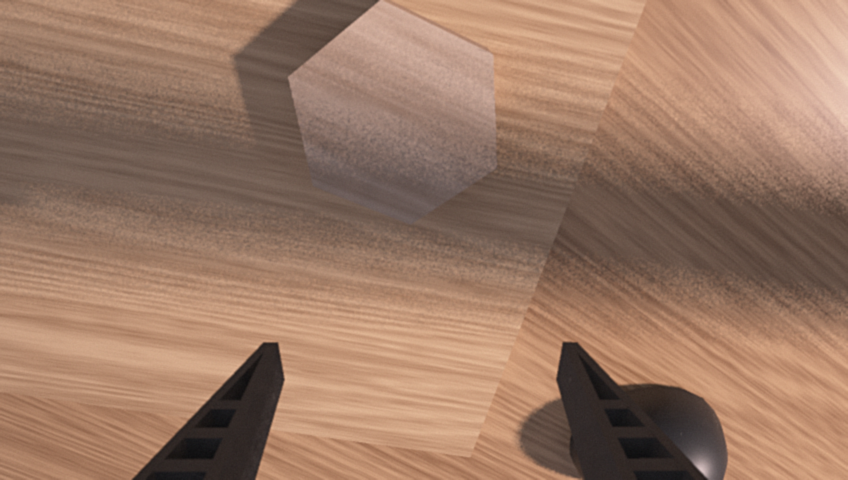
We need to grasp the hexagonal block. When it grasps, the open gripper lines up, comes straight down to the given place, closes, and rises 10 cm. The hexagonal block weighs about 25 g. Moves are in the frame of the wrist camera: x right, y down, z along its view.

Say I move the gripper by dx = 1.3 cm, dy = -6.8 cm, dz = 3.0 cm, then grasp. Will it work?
No.
